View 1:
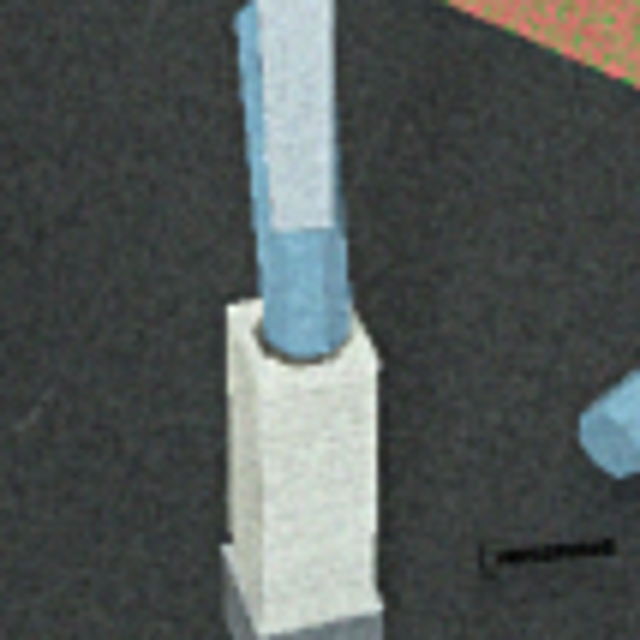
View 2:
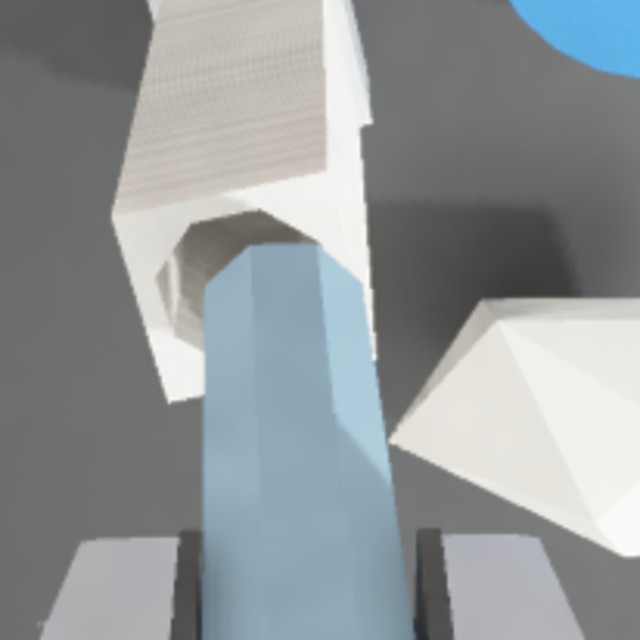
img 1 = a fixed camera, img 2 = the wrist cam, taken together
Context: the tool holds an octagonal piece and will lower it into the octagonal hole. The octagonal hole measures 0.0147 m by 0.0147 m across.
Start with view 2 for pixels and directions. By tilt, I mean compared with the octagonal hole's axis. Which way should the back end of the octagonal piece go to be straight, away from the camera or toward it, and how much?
Toward the camera, 3 degrees.
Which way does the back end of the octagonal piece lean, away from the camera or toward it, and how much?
Away from the camera, 3 degrees.
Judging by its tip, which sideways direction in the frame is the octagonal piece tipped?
Left
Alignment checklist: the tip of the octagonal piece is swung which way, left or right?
left
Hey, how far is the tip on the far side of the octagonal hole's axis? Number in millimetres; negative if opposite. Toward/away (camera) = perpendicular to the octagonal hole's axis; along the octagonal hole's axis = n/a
-0.8
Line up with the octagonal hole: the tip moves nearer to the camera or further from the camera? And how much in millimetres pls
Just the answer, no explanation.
0.8 mm further
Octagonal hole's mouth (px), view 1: (301, 333)
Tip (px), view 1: (307, 324)
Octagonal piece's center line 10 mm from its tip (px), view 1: (303, 278)
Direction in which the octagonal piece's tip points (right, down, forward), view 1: [0.08, 0.71, 0.70]
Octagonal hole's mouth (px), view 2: (246, 289)
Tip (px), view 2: (283, 311)
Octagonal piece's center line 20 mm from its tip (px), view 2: (293, 459)
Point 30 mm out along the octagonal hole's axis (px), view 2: (233, 493)
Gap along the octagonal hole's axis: 5.0 mm
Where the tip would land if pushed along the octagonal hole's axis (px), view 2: (284, 283)
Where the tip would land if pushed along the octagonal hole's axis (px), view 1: (307, 348)
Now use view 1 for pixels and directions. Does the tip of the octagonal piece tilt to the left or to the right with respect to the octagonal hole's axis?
Right
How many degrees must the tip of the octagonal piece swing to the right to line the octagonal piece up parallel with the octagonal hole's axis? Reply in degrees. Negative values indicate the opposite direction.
-3
